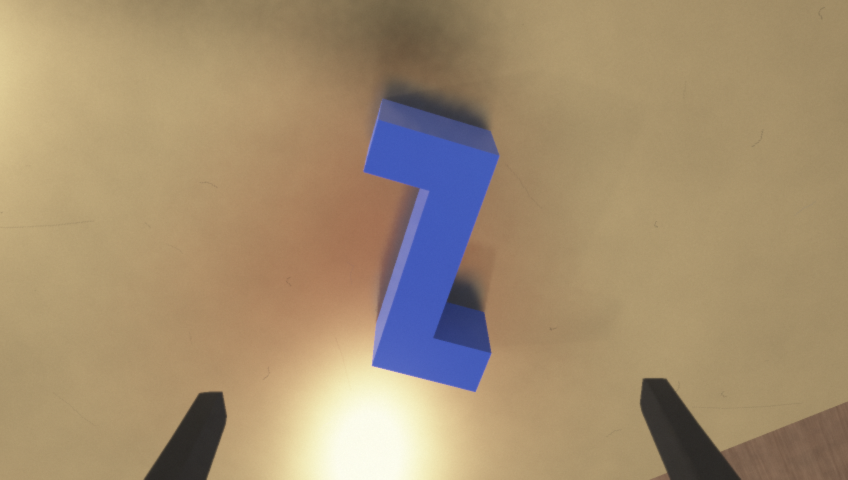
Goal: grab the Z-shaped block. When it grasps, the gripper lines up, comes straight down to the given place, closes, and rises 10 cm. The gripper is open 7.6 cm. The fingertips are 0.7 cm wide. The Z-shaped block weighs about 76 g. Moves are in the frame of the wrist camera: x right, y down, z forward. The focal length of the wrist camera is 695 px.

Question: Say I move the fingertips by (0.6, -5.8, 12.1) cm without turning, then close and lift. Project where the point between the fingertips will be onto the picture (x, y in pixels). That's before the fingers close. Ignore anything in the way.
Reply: (443, 158)

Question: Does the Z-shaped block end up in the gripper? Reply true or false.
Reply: true

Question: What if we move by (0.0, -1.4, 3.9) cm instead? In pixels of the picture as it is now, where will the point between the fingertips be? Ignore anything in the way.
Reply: (432, 301)

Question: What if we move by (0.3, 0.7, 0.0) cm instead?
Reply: (449, 434)
